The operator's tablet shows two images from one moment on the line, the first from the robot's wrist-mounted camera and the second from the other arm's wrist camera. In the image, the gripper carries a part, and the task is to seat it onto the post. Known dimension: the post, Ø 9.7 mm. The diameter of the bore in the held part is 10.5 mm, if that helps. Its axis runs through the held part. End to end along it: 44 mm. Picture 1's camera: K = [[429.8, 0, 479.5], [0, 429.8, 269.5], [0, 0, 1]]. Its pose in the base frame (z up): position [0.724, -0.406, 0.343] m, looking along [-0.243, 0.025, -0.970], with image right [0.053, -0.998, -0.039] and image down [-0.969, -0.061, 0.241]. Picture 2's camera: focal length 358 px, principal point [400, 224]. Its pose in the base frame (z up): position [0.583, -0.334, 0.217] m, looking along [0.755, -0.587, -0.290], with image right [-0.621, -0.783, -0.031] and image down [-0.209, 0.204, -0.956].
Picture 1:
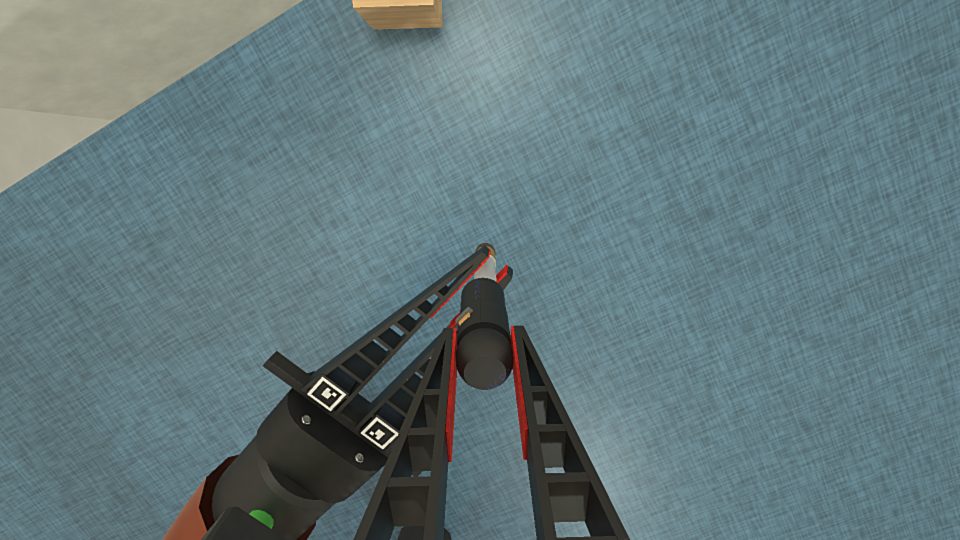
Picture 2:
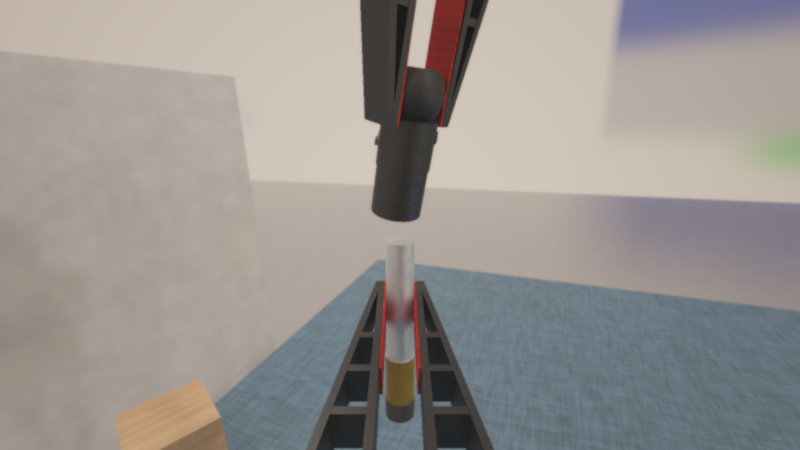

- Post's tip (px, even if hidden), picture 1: [485, 291]
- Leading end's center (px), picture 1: [482, 296]
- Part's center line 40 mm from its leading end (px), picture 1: [484, 363]
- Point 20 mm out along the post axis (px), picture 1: [485, 308]
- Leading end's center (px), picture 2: [395, 212]
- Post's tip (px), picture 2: [399, 240]
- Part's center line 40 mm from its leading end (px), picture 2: [415, 83]
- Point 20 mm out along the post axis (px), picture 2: [399, 182]
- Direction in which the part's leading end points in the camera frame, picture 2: [-0.15, 0.90, 0.41]
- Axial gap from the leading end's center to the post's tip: 9.9 mm
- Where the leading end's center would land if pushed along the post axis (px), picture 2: [395, 240]
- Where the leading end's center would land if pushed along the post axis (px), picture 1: [482, 288]

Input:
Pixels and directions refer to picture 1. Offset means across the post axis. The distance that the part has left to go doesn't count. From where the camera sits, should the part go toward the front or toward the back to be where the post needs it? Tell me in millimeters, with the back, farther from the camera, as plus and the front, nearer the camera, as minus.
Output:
+1.1 mm

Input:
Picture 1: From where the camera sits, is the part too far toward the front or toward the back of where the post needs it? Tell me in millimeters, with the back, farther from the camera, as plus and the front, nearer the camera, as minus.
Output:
-1.1 mm

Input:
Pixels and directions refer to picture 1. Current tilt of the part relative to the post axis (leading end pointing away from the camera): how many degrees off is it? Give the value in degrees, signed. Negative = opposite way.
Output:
-11

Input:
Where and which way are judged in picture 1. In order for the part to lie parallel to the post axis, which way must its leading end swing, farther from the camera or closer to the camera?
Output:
Farther

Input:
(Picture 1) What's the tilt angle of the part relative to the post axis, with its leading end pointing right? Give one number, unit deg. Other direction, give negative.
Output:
-1
